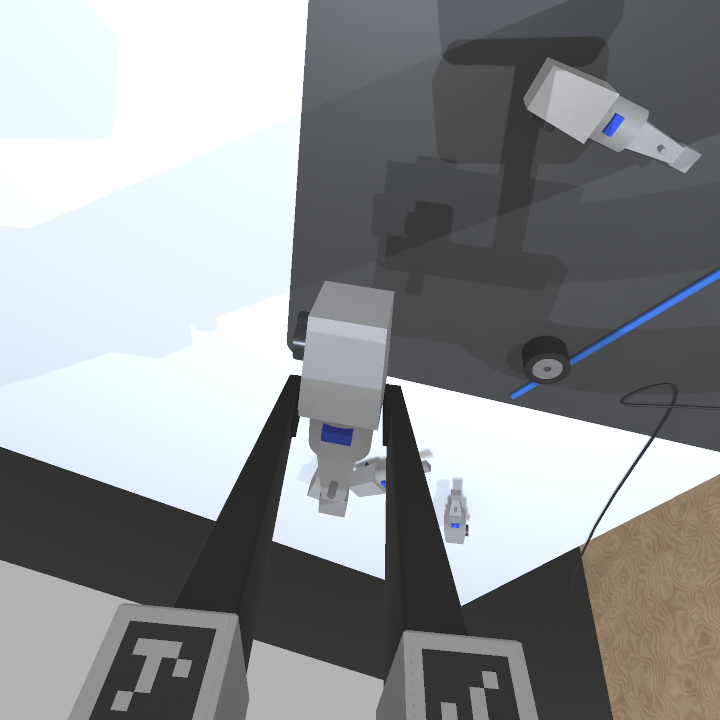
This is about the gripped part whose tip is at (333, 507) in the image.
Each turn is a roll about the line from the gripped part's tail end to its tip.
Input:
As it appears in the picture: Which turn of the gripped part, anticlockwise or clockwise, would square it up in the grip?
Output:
Anticlockwise
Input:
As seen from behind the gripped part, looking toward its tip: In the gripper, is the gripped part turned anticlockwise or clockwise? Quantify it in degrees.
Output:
Clockwise, 6.6 degrees
